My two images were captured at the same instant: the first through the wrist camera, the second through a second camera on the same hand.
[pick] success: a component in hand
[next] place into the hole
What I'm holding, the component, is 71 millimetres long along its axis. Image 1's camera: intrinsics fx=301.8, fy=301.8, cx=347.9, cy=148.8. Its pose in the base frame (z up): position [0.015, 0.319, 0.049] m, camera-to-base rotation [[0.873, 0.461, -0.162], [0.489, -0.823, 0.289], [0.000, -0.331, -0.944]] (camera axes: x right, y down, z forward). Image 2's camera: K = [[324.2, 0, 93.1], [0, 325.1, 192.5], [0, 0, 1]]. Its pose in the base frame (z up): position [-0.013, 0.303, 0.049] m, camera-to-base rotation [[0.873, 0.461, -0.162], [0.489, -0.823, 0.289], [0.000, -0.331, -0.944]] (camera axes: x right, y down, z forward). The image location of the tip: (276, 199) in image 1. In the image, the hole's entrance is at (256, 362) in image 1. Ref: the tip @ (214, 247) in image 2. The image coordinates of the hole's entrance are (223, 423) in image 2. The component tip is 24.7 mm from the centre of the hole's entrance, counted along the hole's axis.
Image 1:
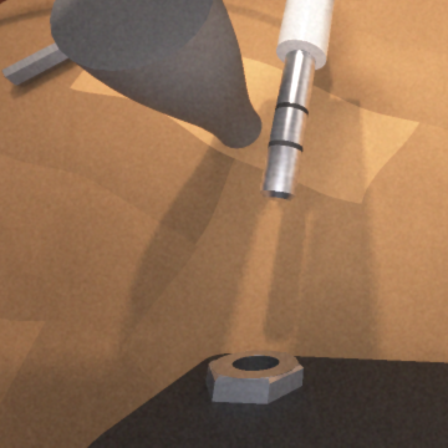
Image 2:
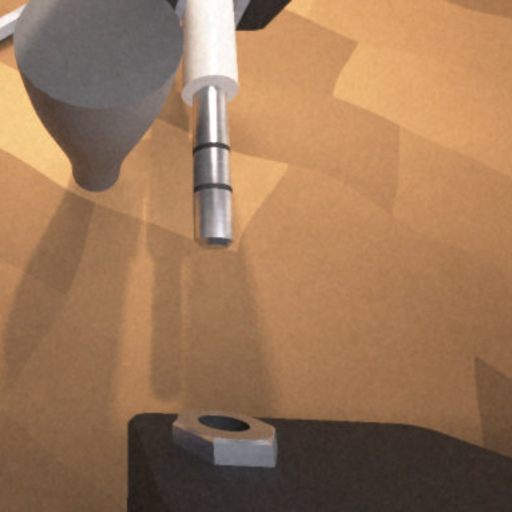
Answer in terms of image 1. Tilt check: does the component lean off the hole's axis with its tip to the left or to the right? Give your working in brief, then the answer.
Tip at (276, 199)
30 mm back along its center line: (301, 56)
If it were straight, that would be at (293, 55)
The difference has a component of 8.0 px to the right
At about 4.91 px/mm, that's 8.0 / 4.91 = 1.6 mm
Its rear end leans asin(1.6 / 30) = 3° that way, so its tip points to the left
Answer: Left
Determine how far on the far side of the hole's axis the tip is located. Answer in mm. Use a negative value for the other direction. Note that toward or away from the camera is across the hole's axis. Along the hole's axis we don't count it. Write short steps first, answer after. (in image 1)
Image 1: tip at (276, 199), hole at (256, 362)
Image 2: tip at (214, 247), hole at (223, 423)
Let g be the gap along the axis, d the offset away from image 1's camera, and s the offset to the right in image 1
s ≈ 0.2 mm
In image 1 it looks 23.4 mm out along the axis: 0.96 g + 0.28 d = 23.4
In image 2 it looks 0.8 mm across the axis (right is positive): -0.55 d + 0.84 s = 0.8
Solving: g = 24.7 mm, d = -1.1 mm
Answer: -1.1
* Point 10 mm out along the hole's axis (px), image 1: (264, 290)
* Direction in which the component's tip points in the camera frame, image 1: [-0.09, 0.94, -0.33]
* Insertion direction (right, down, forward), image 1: [-0.04, 0.94, -0.33]
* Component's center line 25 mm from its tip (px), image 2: (210, 115)
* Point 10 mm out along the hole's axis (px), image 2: (216, 345)
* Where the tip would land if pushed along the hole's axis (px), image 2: (229, 425)
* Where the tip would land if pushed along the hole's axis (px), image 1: (257, 365)
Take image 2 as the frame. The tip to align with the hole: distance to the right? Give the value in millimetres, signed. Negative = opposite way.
-0.8
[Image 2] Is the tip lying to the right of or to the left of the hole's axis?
Right
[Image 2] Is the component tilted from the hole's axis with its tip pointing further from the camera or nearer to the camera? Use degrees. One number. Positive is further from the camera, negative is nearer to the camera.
-1
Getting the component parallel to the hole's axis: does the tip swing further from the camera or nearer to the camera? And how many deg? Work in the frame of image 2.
1° further
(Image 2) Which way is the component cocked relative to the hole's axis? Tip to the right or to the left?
Left
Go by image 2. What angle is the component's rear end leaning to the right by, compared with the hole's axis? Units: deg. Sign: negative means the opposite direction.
3
